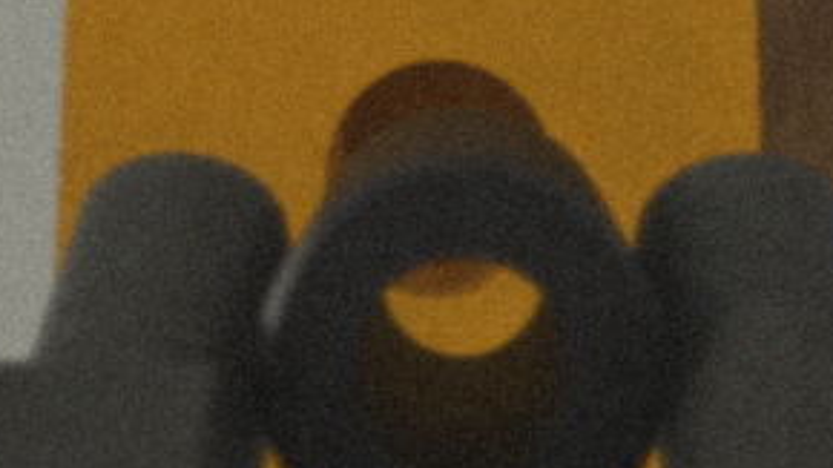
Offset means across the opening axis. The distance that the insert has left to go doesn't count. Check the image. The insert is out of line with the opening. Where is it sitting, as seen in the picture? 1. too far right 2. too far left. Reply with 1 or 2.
1
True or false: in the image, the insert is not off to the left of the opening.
True
